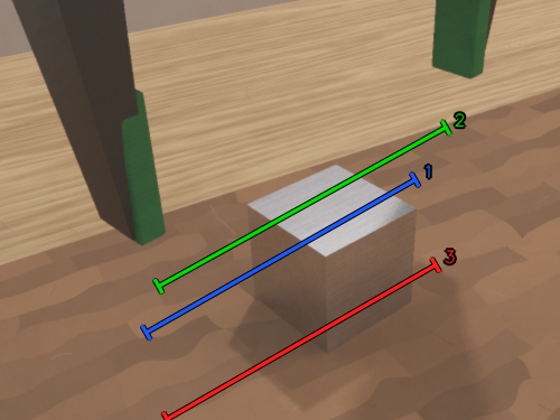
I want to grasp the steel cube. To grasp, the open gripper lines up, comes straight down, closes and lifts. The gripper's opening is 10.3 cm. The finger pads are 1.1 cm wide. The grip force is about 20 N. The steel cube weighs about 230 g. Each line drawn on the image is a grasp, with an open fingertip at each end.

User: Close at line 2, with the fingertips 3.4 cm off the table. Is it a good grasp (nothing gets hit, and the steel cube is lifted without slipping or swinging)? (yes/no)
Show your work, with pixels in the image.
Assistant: Open fingertips: [158, 286] and [445, 127]
Way in: clear.
Between the pads: nothing. They close 0.3 cm short of it.
Answer: no
